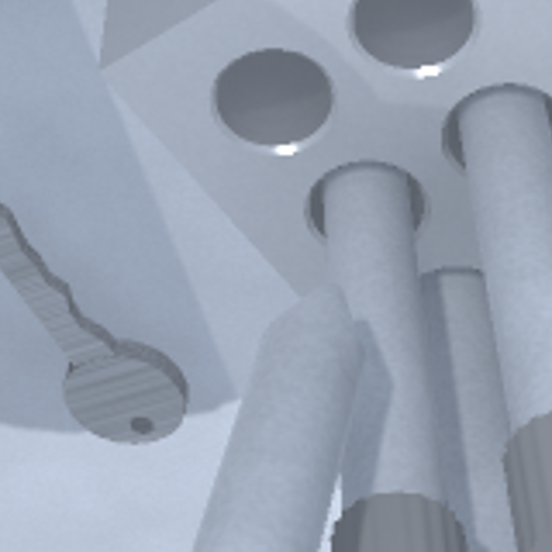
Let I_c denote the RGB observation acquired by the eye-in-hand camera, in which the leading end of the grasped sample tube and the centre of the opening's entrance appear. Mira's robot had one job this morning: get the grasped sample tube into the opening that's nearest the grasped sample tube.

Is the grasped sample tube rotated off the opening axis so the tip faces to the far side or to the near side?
Far side
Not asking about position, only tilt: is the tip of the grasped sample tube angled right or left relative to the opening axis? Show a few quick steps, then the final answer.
Tip at [331, 292]
30 mm back along its center line: [262, 529]
If it were straight, that would be at [346, 546]
The difference has a component of 84.0 px left
At about 12.56 px/mm, that's 84.0 / 12.56 = 6.7 mm
Its tail end leans asin(6.7 / 30) = 13° that way, so its tip points right
Final answer: Right
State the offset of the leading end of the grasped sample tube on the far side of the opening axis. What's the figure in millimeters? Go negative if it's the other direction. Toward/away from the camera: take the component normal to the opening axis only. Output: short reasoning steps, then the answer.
Tip at [331, 292], opening at [273, 102]
Gap along the axis ≈ 28.5 mm
Pushed straight in, it lands at [320, 114]
Its miss has a component of 13.0 px to the far side
Scale that way ≈ 7.63 px/mm
Offset = 13.0 / 7.63 = 1.7 mm
Final answer: +1.7
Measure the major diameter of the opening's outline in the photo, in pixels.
117 px
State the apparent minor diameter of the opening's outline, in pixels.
96 px
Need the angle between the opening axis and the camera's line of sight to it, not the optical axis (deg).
35°
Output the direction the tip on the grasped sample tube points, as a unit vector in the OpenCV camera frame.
[0.31, -0.42, 0.85]
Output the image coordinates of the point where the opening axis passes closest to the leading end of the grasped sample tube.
[278, 279]
